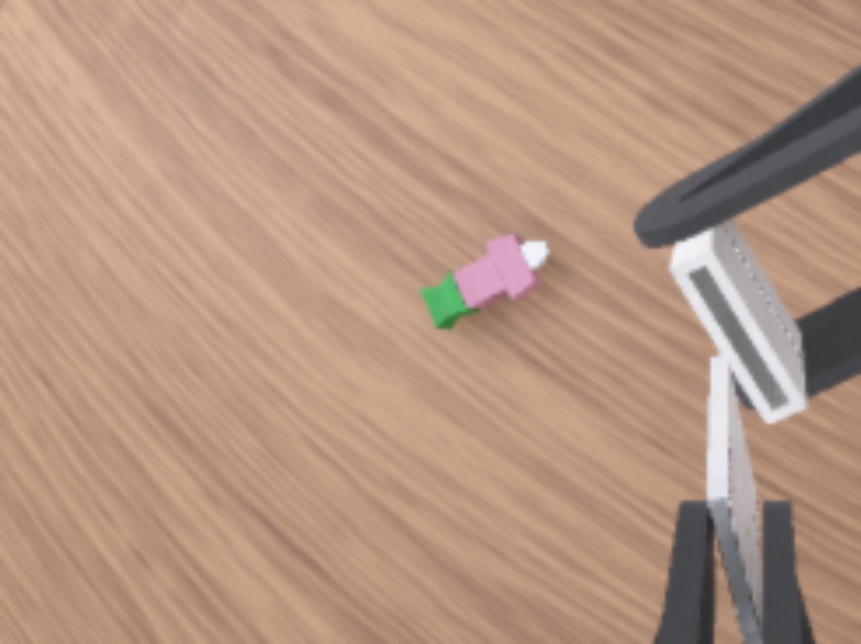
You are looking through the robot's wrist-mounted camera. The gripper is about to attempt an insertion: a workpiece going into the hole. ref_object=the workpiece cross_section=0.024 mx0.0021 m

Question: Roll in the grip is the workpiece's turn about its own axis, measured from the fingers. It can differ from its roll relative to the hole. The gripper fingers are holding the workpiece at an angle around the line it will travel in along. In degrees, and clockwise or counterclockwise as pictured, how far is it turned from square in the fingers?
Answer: 9 degrees, counterclockwise

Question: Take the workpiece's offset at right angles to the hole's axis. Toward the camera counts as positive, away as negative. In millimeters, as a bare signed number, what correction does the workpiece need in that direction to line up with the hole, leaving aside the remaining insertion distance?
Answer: 8.6

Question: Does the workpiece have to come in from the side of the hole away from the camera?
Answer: Yes

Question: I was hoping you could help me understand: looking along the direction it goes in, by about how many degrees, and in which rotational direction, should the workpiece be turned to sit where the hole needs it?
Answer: 18° counterclockwise

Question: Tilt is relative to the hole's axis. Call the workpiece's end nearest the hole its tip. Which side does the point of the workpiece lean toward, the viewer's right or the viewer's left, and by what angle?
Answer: The viewer's left, 2°

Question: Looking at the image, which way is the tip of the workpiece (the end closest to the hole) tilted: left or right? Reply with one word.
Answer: left
